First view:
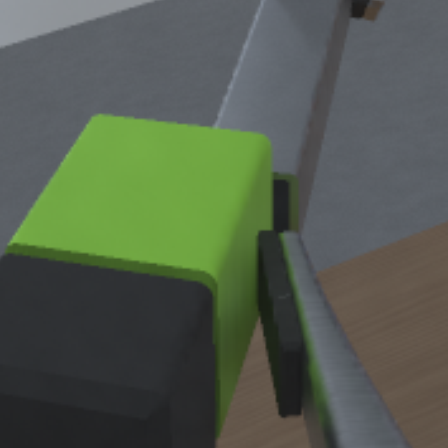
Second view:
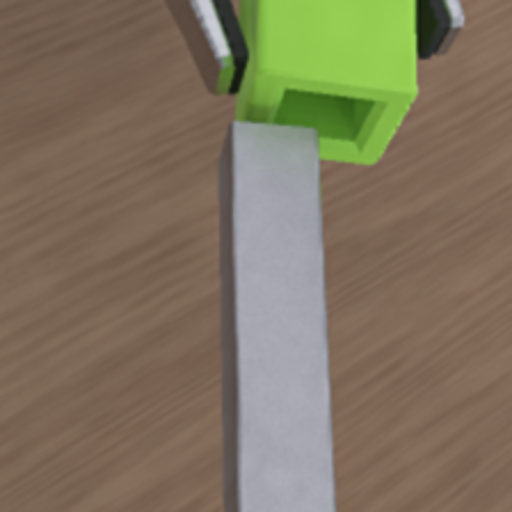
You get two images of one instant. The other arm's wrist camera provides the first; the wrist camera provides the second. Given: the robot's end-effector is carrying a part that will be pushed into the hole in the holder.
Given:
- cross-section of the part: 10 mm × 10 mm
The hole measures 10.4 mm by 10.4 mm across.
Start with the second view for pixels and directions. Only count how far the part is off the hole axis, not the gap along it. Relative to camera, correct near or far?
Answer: Near
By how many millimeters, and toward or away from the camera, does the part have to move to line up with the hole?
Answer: 1.1 mm toward the camera.
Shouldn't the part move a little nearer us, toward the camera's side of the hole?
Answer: Yes
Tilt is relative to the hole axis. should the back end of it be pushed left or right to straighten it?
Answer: left
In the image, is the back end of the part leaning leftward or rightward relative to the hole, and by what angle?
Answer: Rightward, 3°
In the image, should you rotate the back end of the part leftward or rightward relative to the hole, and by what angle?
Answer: Leftward, 3°
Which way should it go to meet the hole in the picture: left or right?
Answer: Right
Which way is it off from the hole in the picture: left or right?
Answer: Left
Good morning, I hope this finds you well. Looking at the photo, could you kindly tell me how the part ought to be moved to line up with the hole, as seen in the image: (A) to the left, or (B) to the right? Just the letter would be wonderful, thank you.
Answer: B
